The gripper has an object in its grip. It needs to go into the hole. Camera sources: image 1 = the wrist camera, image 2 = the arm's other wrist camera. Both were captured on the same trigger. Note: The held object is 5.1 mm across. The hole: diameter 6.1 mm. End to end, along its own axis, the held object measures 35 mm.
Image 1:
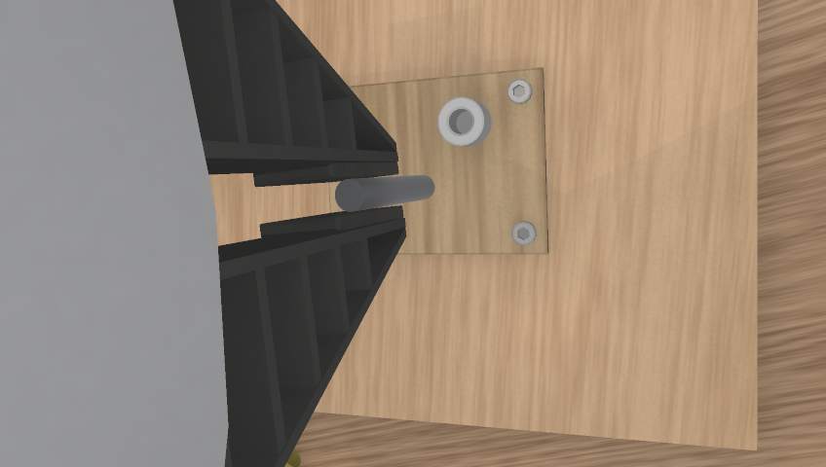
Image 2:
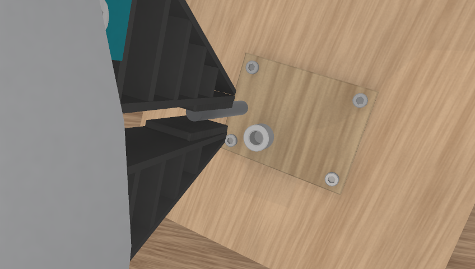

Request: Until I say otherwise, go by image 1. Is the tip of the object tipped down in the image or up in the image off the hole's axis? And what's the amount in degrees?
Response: 0.0°
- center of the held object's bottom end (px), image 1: x=422, y=187
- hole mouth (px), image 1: x=460, y=121
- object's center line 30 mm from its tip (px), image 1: x=362, y=193
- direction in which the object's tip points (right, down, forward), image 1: [0.33, -0.10, 0.94]
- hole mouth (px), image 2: x=255, y=138
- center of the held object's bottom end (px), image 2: x=241, y=107
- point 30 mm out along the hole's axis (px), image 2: x=228, y=147
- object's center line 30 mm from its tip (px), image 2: x=202, y=111
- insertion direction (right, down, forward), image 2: [0.37, -0.10, 0.92]
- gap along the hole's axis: 29.3 mm
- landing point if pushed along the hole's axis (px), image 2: x=266, y=105
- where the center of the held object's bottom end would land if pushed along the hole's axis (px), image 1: x=461, y=183
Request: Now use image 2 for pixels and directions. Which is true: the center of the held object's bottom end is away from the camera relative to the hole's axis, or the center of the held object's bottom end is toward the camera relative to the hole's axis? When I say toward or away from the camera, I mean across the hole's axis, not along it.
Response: toward
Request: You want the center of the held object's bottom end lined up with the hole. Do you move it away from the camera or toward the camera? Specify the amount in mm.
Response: away, 7.8 mm
